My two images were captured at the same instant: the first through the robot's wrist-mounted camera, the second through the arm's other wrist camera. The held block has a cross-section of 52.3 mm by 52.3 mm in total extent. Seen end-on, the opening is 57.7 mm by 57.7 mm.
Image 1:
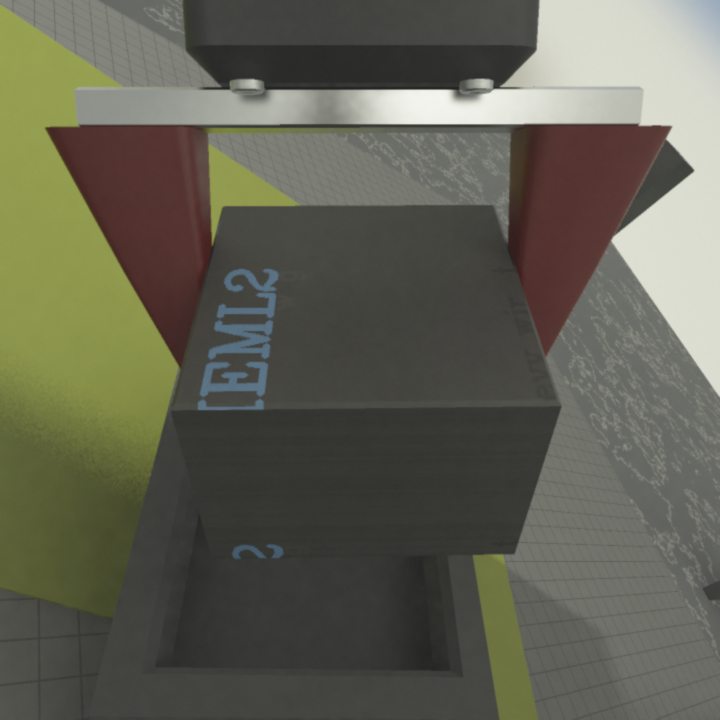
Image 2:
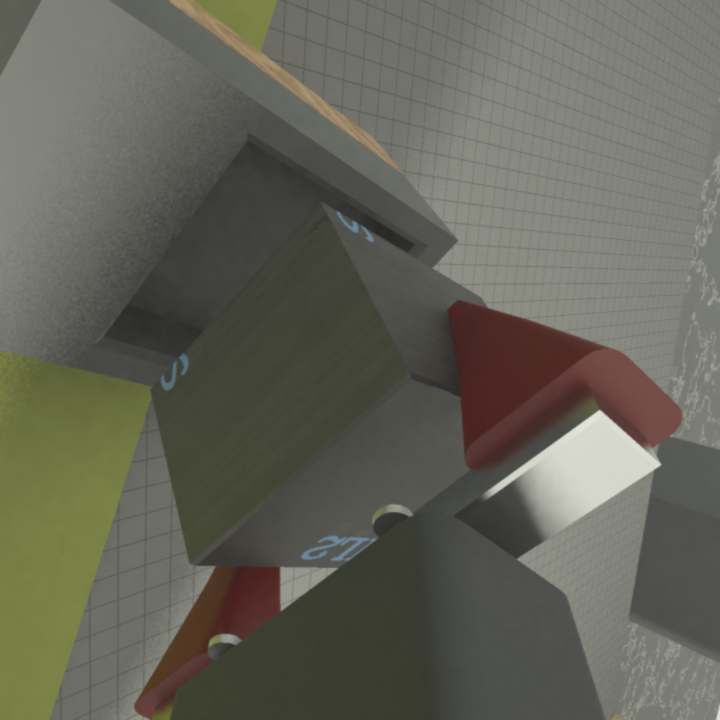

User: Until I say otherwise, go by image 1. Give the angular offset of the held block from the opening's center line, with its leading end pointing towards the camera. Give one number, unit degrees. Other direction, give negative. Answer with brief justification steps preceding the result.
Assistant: Leading end at (360, 441)
30 mm back along its center line: (362, 329)
If it were straight, that would be at (375, 329)
The difference has a component of 0.7 px towards the camera
At about 3.76 px/mm, that's 0.7 / 3.76 = 0.2 mm
Its tail end leans asin(0.2 / 30) = 0° that way
Answer: 0

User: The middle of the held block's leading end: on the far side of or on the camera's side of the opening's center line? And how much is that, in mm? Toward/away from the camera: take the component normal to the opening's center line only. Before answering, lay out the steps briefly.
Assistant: Image 1: leading end at (360, 441), opening at (310, 534)
Image 2: leading end at (324, 338), opening at (271, 292)
Let g be the gap along the axis, d the offset away from image 1's camera, and s the offset to the right in image 1
s ≈ 8.8 mm
In image 1 it looks 18.5 mm out along the axis: 0.53 g + 0.85 d - 0.05 s = 18.5
In image 2 it looks 13.6 mm out along the axis: 0.7 g - 0.63 d - 0.32 s = 13.6
Solving: g = 27.9 mm, d = 4.9 mm
Answer: Far side, 4.9 mm

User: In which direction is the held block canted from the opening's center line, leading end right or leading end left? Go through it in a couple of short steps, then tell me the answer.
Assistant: Leading end at (360, 441)
30 mm back along its center line: (362, 329)
If it were straight, that would be at (375, 329)
The difference has a component of 13.4 px left
At about 5.83 px/mm, that's 13.4 / 5.83 = 2.3 mm
Its tail end leans asin(2.3 / 30) = 4° that way, so its leading end points right
Answer: Right

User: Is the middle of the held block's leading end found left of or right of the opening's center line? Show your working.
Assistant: Leading end at (360, 441), opening at (310, 534)
Gap along the axis ≈ 27.8 mm
Pushed straight in, it lands at (350, 519)
Its miss has a component of 38.5 px right
Scale that way ≈ 4.38 px/mm
Offset = 38.5 / 4.38 = 8.8 mm
Answer: Right
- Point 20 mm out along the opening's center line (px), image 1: (313, 480)
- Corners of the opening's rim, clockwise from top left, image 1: (200, 431), (424, 440), (452, 666), (153, 662)
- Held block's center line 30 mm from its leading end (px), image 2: (376, 455)
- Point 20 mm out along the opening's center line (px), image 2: (300, 347)
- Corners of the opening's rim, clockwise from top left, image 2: (250, 145), (418, 249), (286, 393), (104, 342)
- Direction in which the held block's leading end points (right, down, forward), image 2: [-0.35, -0.75, 0.56]
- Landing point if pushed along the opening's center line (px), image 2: (281, 259)

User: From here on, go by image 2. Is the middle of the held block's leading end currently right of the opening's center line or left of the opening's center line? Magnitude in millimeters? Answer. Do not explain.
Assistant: Right, 5.8 mm

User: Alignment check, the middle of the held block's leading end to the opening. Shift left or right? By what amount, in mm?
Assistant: Left, 5.8 mm
